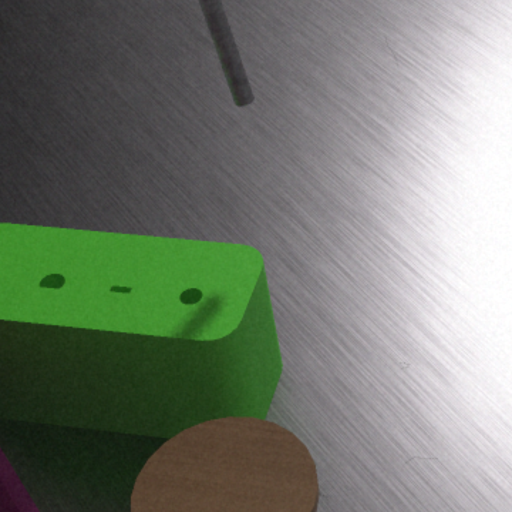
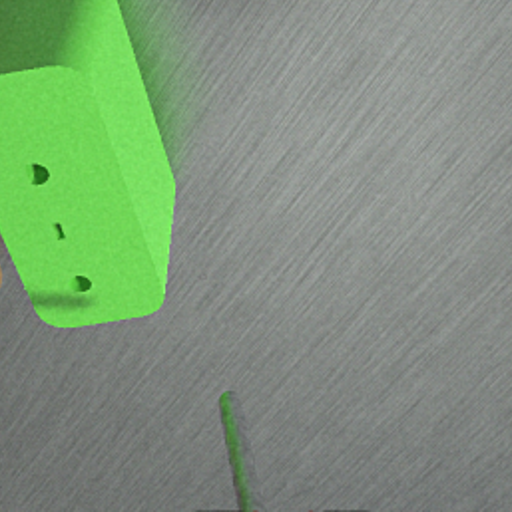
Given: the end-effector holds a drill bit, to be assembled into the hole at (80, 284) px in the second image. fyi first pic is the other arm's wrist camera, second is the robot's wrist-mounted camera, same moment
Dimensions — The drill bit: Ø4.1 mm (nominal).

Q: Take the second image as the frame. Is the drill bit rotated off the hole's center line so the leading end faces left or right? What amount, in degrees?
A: 7° left
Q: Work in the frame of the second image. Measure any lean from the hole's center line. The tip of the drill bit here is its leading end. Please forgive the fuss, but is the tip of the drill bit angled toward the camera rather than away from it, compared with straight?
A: No
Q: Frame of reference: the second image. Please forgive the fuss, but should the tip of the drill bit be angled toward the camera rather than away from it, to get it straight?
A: Yes
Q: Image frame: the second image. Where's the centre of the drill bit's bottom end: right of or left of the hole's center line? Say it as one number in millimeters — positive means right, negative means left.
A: 29.7
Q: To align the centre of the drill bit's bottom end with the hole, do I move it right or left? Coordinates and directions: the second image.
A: left
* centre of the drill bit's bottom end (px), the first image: (245, 103)
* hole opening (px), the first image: (191, 296)
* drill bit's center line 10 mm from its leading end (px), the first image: (229, 56)
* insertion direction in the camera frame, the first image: [0.06, 0.78, 0.63]
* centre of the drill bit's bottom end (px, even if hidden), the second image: (229, 399)
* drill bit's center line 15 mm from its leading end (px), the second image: (242, 464)
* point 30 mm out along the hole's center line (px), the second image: (49, 429)
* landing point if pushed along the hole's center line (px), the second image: (231, 281)
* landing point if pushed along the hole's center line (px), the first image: (262, 199)
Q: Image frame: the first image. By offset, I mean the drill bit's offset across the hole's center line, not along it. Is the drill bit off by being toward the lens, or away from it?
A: Away from the lens, 24.0 mm.
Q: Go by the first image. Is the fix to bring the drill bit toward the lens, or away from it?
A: Toward the lens, 24.0 mm.
